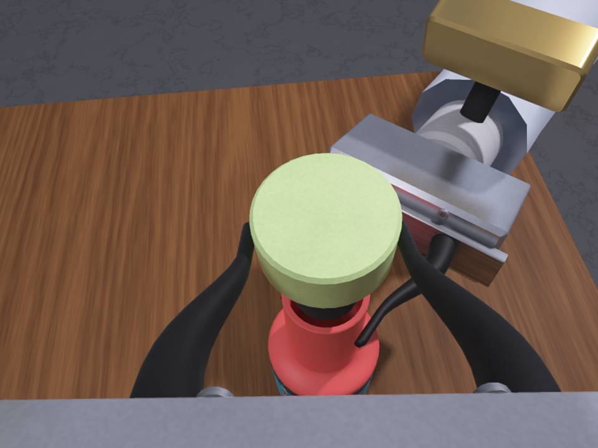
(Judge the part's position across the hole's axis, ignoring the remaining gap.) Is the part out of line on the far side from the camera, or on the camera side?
On the camera side, 3 mm.
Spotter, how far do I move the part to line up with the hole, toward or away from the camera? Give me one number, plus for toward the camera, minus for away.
-3 mm
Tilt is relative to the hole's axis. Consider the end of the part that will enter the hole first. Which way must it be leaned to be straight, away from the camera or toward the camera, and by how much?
Toward the camera, 2°
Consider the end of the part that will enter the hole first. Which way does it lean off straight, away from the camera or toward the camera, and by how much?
Away from the camera, 2°
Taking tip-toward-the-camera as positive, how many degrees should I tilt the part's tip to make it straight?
2 degrees
